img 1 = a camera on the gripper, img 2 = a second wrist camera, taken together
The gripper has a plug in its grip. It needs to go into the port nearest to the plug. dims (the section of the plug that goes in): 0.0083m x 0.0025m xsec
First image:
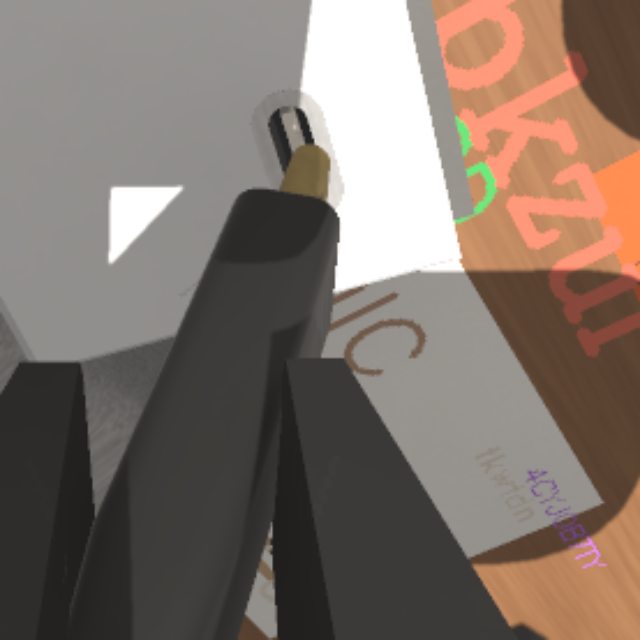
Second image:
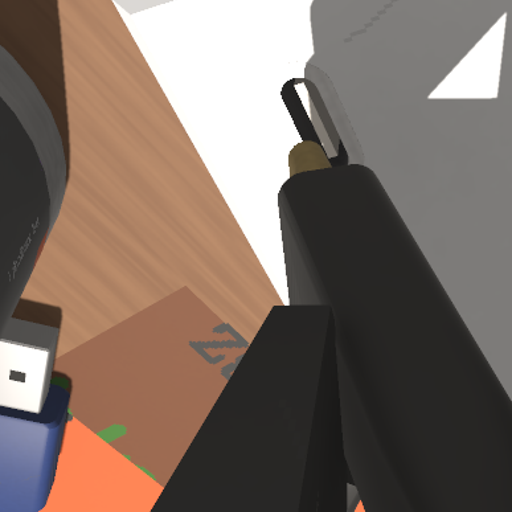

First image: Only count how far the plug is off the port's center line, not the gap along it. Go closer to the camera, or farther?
Farther.
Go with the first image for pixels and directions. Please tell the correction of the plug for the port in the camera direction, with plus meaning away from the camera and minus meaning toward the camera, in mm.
+1 mm
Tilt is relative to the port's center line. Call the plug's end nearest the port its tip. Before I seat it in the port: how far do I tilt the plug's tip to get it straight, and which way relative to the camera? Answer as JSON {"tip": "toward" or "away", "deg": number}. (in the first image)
{"tip": "away", "deg": 2}
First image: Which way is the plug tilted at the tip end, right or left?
Right
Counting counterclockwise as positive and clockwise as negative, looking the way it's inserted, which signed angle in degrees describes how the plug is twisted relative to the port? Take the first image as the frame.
-19°
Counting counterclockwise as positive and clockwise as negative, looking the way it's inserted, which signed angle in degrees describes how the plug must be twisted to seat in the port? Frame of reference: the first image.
19°
